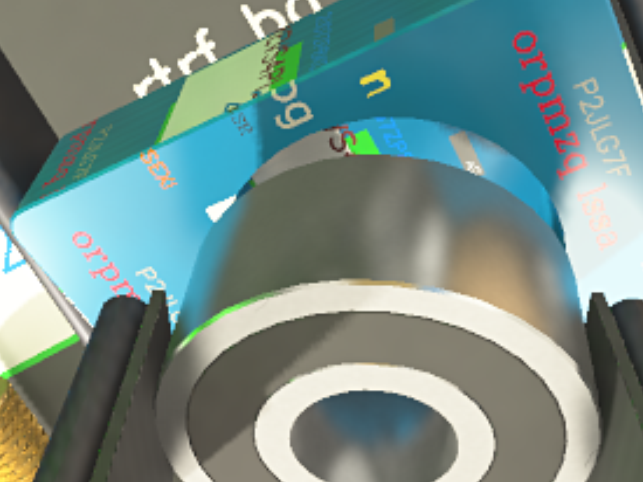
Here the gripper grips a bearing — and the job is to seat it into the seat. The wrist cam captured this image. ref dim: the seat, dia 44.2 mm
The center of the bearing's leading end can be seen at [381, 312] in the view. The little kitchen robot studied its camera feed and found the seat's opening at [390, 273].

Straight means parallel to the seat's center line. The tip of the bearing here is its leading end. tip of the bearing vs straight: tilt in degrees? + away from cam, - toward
-5°
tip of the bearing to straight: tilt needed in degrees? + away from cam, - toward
+5°
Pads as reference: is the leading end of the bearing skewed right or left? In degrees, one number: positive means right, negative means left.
4
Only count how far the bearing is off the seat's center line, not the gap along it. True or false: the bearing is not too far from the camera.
True
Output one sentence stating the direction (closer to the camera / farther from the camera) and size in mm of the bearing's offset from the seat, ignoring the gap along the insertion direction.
The bearing is 3.1 mm closer to the camera.
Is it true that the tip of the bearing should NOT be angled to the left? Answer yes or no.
no
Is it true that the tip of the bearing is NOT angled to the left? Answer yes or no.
yes
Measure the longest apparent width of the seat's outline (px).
348 px
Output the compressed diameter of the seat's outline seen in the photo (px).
279 px
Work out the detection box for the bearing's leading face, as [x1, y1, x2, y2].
[192, 154, 576, 431]
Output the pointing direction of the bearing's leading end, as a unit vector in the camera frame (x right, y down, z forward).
[0.07, -0.63, 0.77]
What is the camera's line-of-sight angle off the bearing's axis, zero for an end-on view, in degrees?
45 deg
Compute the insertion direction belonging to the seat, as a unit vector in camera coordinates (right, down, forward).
[0.02, -0.56, 0.83]
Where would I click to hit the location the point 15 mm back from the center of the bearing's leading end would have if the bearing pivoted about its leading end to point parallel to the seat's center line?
[383, 408]
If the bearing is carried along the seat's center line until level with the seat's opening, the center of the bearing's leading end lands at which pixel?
[380, 254]
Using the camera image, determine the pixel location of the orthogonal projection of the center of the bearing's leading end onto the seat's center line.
[392, 332]
